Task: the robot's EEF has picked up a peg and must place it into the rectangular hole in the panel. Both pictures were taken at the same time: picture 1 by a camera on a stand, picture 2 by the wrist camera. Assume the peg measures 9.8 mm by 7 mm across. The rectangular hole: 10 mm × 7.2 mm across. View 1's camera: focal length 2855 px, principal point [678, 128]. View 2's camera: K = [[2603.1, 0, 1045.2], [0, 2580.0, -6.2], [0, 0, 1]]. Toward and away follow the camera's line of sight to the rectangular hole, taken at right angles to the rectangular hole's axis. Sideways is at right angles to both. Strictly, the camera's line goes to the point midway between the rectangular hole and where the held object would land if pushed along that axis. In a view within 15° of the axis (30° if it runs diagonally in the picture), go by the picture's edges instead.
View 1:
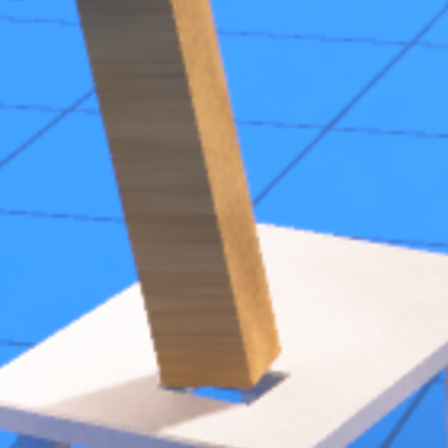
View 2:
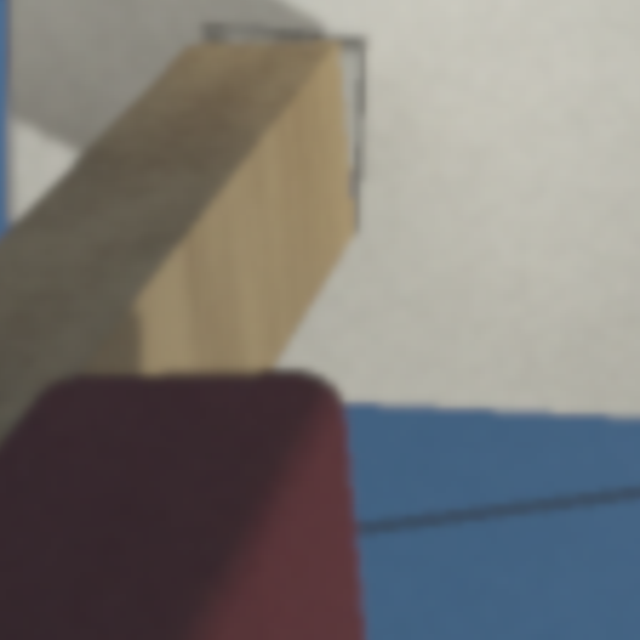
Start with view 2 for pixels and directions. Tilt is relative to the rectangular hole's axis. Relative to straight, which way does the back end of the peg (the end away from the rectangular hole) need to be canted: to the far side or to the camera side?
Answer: Far side

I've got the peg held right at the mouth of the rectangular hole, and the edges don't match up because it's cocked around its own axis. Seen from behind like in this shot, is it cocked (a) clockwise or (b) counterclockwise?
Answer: b

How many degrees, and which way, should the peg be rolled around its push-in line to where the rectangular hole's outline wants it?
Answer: 7.7° clockwise.

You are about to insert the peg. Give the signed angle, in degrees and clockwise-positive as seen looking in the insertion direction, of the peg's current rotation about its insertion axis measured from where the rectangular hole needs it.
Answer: -7.7°

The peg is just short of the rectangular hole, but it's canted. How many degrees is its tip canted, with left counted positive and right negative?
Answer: -6.5°

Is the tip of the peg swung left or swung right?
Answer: It's swung right.
